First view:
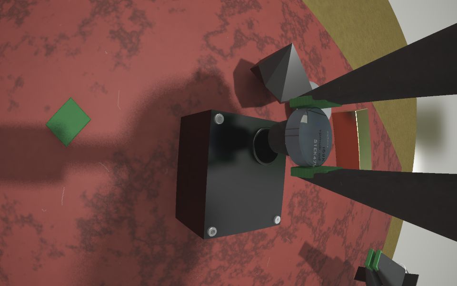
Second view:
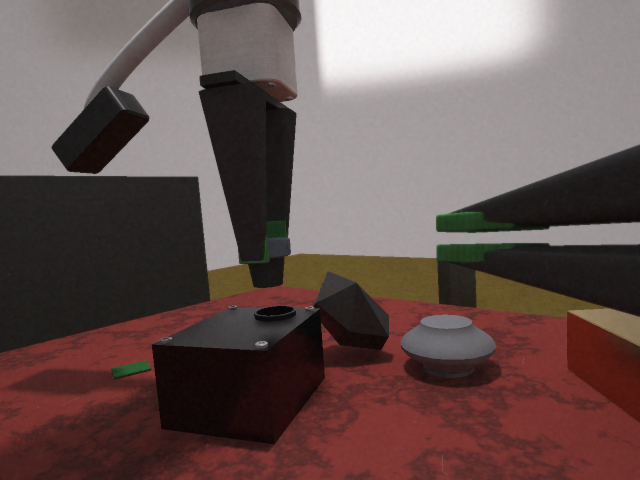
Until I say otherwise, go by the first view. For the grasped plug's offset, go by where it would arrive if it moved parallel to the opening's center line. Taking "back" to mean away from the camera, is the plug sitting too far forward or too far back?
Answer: too far forward
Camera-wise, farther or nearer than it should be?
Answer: Nearer
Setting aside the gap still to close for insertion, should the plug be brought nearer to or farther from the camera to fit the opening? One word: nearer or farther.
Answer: farther
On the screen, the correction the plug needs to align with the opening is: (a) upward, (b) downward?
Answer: (b) downward
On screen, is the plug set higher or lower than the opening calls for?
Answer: higher
